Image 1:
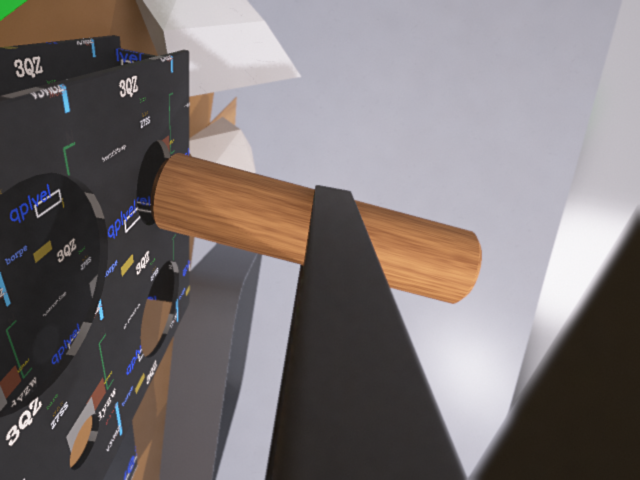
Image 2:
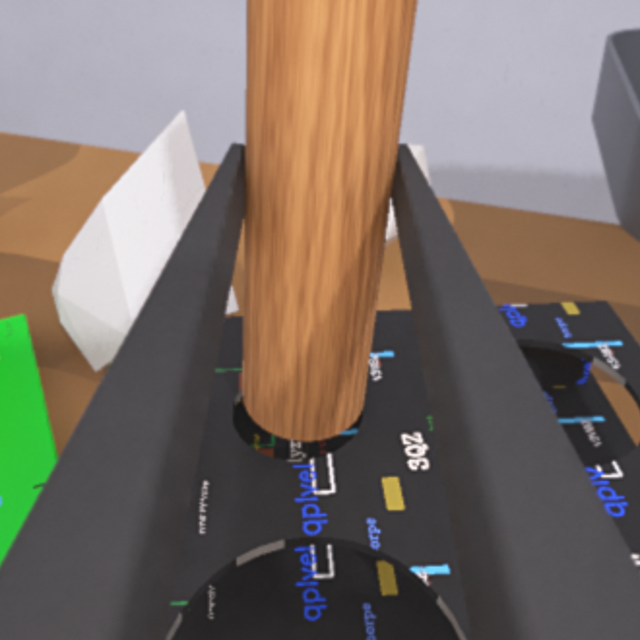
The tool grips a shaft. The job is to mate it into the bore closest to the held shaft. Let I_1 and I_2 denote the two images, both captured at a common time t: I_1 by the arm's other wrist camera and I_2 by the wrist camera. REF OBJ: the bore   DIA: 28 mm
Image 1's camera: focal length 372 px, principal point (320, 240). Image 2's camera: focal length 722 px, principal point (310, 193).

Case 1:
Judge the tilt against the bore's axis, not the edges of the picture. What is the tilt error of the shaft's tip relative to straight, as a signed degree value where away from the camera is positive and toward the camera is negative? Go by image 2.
+4°

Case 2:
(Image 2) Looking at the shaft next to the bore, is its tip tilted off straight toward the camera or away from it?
Its tip is tilted off away from the camera.

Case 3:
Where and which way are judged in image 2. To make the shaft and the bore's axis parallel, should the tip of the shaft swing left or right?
Right

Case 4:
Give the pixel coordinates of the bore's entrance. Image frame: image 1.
(155, 183)

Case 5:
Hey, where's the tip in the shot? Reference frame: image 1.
(166, 189)

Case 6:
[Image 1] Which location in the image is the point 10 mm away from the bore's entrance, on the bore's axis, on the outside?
(186, 188)

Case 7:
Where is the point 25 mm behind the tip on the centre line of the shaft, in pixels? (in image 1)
(240, 209)

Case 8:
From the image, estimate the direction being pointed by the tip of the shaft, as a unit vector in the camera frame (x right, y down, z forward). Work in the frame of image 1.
[-0.97, -0.25, -0.04]

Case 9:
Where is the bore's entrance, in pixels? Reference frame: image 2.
(297, 409)

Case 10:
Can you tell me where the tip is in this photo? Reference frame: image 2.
(303, 398)

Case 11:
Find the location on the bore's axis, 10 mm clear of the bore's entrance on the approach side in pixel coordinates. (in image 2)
(296, 373)

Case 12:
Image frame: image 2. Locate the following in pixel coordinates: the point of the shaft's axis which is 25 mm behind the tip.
(309, 306)

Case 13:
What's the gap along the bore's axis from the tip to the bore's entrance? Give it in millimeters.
4 mm

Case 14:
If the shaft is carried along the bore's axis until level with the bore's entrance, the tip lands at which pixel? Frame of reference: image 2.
(303, 411)

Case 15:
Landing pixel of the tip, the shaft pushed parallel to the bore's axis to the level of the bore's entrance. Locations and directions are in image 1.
(155, 187)
